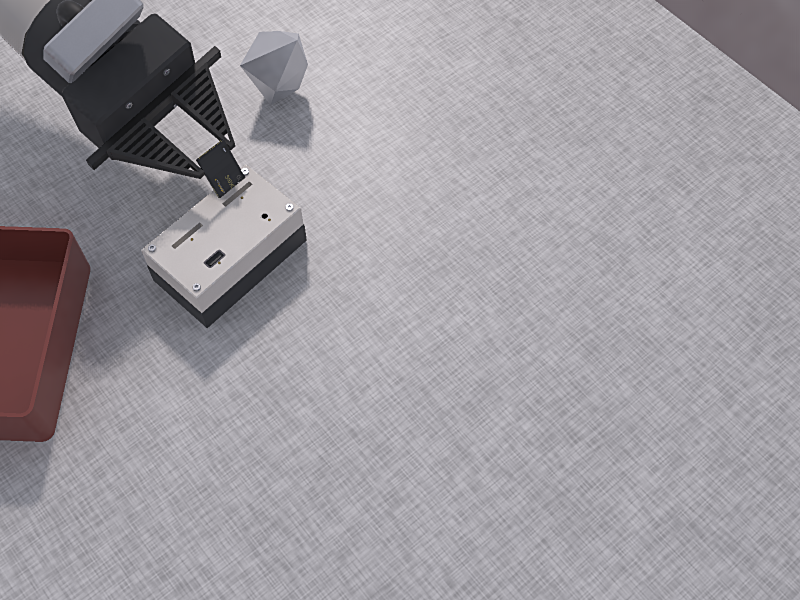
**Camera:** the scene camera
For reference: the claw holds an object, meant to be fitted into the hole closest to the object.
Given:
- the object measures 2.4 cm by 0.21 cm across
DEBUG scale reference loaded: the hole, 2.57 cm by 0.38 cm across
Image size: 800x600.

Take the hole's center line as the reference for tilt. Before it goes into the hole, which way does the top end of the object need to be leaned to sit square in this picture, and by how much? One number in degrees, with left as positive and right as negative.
-15°
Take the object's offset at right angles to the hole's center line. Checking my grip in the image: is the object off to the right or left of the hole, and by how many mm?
Left, 2.4 mm
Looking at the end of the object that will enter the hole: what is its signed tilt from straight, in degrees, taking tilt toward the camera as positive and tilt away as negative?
28°
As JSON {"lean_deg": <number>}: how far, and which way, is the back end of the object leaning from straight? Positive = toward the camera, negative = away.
{"lean_deg": -28}
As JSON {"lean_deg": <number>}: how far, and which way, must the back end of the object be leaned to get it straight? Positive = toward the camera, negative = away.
{"lean_deg": 28}
